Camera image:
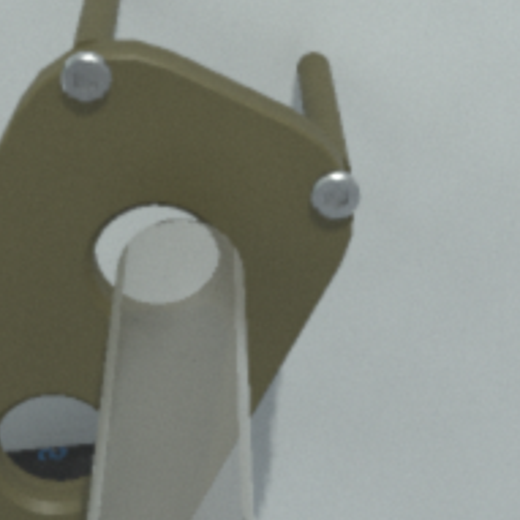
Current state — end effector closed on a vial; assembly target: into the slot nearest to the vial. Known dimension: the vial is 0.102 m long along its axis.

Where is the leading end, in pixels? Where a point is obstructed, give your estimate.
(180, 273)
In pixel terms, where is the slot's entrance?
(156, 268)
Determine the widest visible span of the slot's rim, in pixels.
128 px
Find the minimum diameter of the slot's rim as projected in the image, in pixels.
115 px
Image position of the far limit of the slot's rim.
(153, 325)
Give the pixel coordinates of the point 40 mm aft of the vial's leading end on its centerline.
(173, 458)
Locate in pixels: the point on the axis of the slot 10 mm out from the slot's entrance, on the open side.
(153, 306)
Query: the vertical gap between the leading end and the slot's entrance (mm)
8 mm
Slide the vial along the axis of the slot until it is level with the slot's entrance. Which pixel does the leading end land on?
(181, 244)
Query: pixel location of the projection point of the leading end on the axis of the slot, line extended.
(154, 298)
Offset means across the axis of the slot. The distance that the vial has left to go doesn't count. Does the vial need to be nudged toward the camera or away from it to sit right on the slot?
Away from it
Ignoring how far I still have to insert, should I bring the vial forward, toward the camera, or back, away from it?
I should bring it back.
